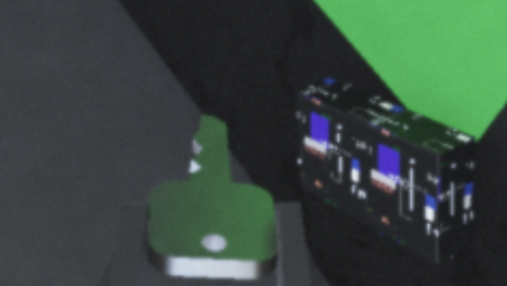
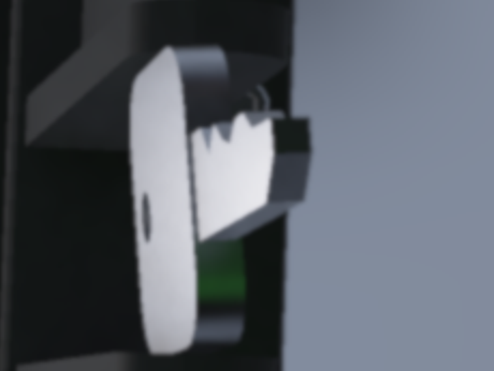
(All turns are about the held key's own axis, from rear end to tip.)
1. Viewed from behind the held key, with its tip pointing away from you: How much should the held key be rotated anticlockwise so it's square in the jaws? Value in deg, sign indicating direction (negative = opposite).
6

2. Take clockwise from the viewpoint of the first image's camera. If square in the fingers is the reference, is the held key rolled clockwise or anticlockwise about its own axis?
clockwise

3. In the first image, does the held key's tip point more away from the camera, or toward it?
away
